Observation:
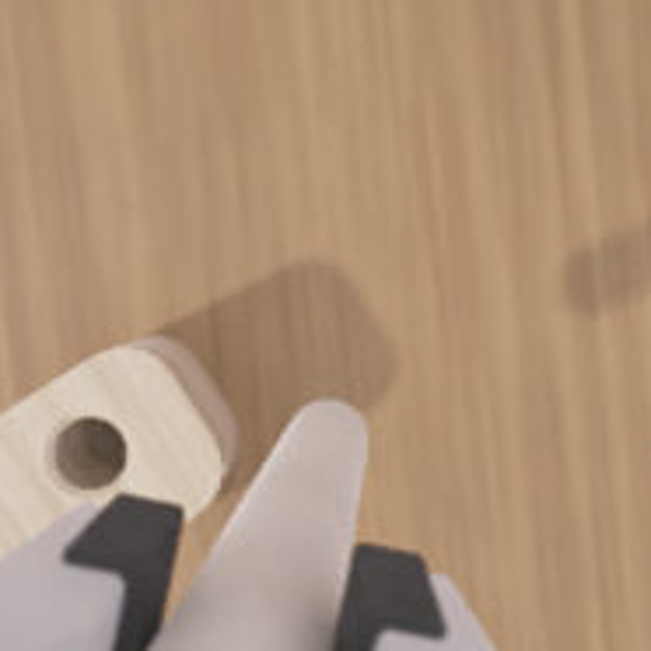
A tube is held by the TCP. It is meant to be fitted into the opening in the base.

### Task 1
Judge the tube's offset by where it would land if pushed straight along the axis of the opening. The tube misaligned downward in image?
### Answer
No
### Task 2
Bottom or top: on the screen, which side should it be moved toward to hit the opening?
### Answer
bottom
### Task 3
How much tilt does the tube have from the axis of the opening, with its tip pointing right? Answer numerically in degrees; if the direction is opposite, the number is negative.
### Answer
4
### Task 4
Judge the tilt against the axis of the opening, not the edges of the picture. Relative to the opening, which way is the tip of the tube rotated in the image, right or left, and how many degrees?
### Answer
Right, 4 degrees
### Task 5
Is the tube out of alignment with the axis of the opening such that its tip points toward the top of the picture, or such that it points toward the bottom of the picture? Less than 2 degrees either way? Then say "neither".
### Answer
neither
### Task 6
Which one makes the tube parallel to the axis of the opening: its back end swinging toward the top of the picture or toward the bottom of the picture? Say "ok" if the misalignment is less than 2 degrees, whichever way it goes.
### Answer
ok
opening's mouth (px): (89, 454)
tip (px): (327, 440)
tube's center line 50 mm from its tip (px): (300, 512)
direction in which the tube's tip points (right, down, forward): [0.03, -0.07, 1.00]
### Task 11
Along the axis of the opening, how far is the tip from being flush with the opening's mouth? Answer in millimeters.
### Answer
Hard to tell when looking along the axis: probably 3 to 25 mm. A side view would settle it.
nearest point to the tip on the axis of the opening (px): (61, 476)
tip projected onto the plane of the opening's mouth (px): (327, 422)
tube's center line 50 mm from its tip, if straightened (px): (328, 501)
